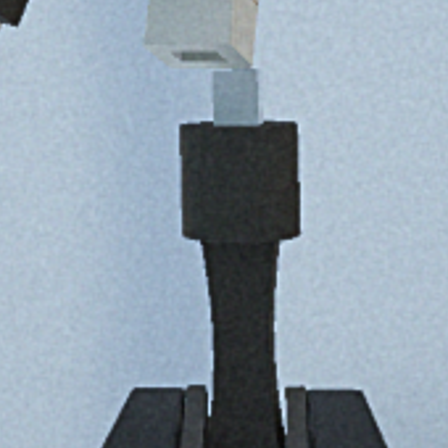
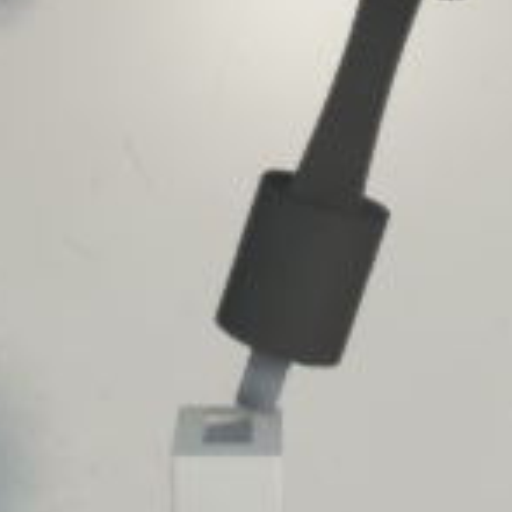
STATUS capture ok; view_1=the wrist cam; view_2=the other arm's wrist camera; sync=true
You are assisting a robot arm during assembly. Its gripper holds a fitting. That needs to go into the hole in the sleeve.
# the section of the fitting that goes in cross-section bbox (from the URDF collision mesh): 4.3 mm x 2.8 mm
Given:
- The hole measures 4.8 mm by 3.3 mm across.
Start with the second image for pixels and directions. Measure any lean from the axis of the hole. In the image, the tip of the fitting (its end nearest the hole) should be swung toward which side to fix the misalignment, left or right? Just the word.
right

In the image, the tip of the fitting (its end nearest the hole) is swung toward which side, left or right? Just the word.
left

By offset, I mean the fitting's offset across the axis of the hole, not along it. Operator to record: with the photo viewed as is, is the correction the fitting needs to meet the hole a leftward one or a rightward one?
Leftward

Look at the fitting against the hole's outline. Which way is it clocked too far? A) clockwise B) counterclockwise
A

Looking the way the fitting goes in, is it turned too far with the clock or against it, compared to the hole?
With it

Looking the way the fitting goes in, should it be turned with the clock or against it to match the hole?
Against it

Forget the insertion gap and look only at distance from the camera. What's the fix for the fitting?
Move it toward the camera.
